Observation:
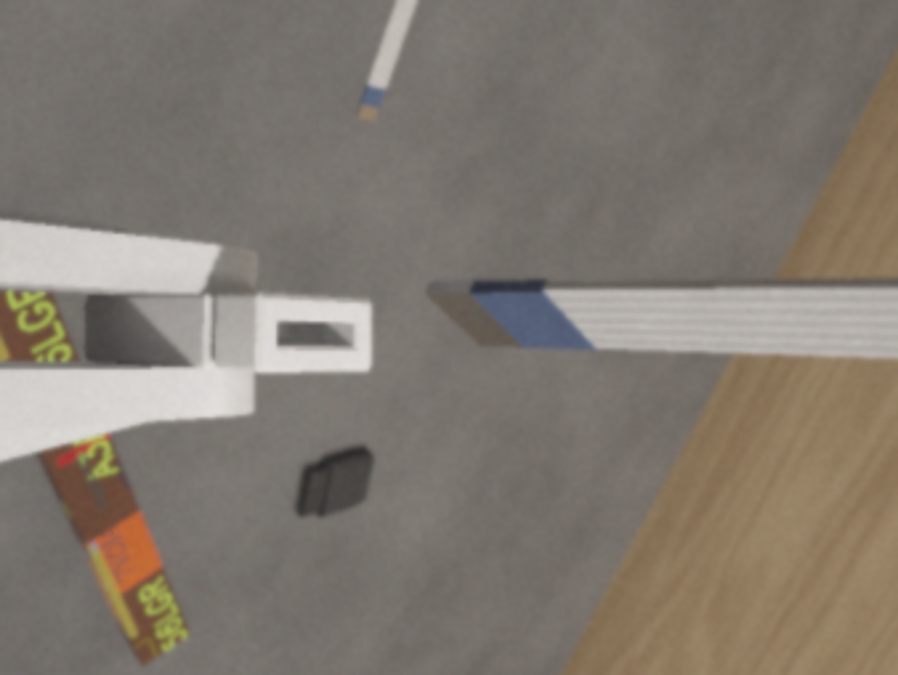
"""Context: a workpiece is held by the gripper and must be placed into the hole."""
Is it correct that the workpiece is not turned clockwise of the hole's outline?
No

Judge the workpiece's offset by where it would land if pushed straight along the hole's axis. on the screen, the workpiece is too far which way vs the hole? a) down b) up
b

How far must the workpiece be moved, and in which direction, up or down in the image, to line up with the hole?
2 mm down

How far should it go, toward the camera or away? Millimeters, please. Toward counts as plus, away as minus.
+2 mm

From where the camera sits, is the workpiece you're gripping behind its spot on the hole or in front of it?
Behind
